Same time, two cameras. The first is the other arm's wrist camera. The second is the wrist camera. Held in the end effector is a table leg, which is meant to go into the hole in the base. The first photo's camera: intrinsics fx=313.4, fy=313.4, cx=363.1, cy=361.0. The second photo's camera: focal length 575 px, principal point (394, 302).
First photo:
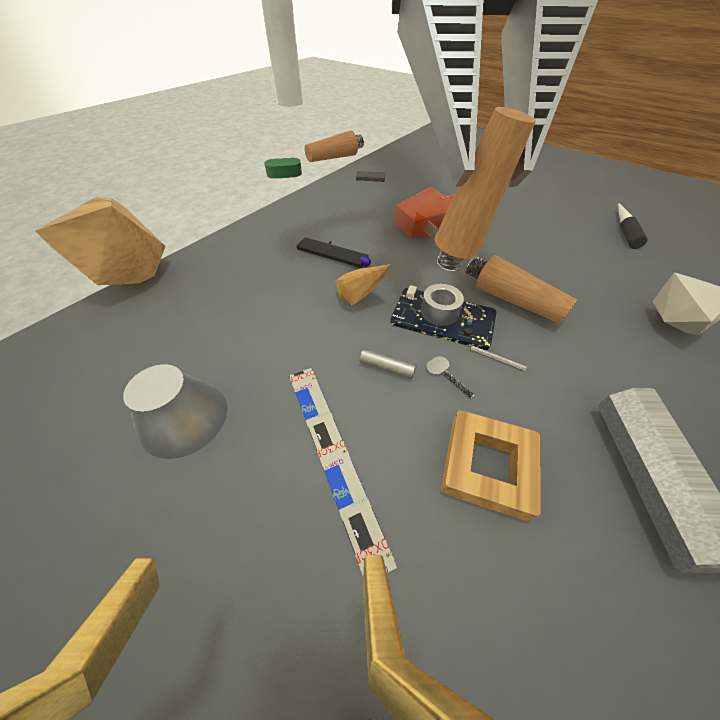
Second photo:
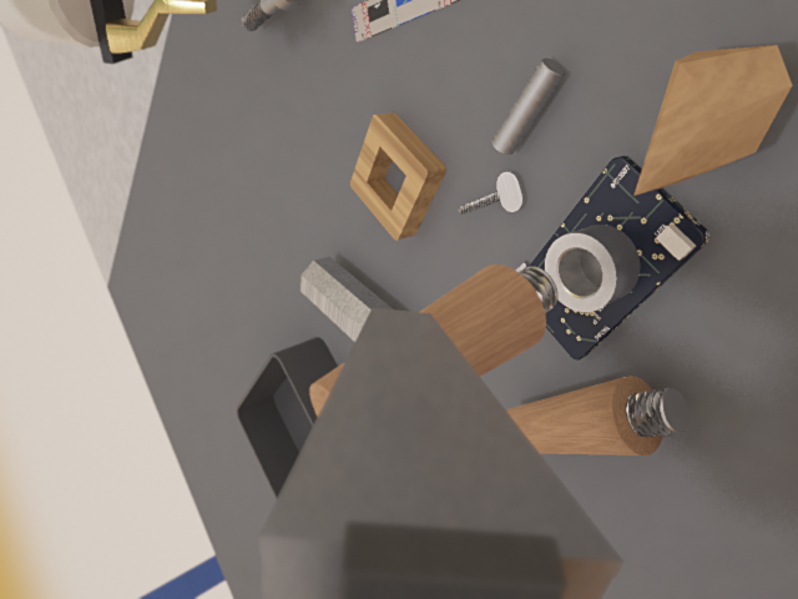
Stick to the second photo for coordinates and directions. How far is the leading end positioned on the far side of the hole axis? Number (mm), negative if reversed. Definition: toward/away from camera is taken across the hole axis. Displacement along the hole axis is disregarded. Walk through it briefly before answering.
The second photo: leading end at (539, 287), hole at (578, 273)
The first photo: leading end at (447, 264), hole at (443, 296)
Let g be the gap along the axis, d the offset away from the second photo's camera, and s the offset downward in the second photo
s ≈ -0.7 mm
In the second photo it looks 12.9 mm out along the axis: 0.59 g + 0.81 d = 12.9
In the first photo it looks 20.3 mm out along the axis: 0.77 g - 0.25 d + 0.58 s = 20.3
Solving: g = 25.9 mm, d = -3.0 mm
=> -3.0
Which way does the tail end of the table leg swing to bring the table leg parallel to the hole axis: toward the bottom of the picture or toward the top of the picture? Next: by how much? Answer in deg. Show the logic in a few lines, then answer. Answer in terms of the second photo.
Leading end at (539, 287)
30 mm back along its center line: (473, 328)
If it were straight, that would be at (475, 314)
The difference has a component of 12.0 px toward the bottom of the picture
At about 3.43 px/mm, that's 12.0 / 3.43 = 3.5 mm
Its tail end leans asin(3.5 / 30) = 7° that way, so its leading end points toward the top of the picture
=> Up, 7 degrees
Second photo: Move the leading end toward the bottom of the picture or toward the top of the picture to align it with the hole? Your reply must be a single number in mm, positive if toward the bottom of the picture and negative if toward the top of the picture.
0.7
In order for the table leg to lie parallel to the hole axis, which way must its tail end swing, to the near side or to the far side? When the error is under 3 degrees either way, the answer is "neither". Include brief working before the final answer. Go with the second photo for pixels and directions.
If it were straight, the table leg would be seen about 40° from end-on
It's seen about 48° from end-on
Its tail end leans 48 - 40 = 8° to the far side, so its leading end points to the near side
=> Near side
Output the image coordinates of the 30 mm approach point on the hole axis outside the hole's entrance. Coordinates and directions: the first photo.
(453, 260)
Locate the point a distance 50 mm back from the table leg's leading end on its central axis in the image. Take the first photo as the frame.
(483, 185)
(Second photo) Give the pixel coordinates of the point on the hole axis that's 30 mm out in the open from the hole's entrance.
(525, 296)
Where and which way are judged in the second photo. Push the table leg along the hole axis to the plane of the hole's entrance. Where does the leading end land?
(584, 268)
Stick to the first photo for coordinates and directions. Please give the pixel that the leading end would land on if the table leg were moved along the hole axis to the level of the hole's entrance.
(439, 295)
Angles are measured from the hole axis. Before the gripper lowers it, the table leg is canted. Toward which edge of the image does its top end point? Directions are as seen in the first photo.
Right
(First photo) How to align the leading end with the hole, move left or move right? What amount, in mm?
Right, 2.9 mm
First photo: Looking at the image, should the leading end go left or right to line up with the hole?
Right
